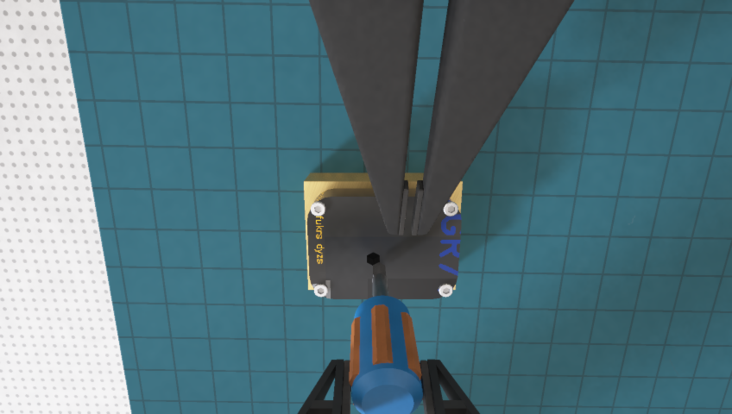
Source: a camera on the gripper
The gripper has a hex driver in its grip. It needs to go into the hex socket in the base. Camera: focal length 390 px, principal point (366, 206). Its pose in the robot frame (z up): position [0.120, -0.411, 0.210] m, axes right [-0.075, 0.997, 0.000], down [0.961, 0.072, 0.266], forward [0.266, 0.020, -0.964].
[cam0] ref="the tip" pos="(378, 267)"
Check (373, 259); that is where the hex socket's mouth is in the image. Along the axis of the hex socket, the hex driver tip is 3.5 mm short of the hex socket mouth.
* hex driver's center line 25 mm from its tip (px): (380, 300)
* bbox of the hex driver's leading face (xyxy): [372, 262, 385, 273]
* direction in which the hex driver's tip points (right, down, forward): [0.00, -0.38, 0.93]
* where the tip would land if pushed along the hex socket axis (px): (378, 264)
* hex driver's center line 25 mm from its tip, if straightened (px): (380, 293)
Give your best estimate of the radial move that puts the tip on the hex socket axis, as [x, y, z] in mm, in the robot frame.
[-2.8, -2.7, 0.0]
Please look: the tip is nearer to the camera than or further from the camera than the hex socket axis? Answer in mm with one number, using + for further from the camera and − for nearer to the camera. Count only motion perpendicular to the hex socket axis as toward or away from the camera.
3.1
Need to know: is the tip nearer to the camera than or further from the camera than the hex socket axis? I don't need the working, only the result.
further
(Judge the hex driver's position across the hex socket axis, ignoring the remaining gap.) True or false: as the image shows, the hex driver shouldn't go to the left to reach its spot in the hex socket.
False
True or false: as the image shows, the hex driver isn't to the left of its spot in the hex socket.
True
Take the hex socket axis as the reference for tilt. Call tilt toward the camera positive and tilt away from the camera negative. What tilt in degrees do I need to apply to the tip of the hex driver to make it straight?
-7°
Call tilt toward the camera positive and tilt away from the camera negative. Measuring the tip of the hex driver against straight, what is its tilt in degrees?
+7°
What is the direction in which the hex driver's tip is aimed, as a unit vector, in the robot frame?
[-0.12, -0.01, -0.99]
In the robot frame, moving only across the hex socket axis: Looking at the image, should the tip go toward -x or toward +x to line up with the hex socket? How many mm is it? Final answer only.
-x, 2.8 mm
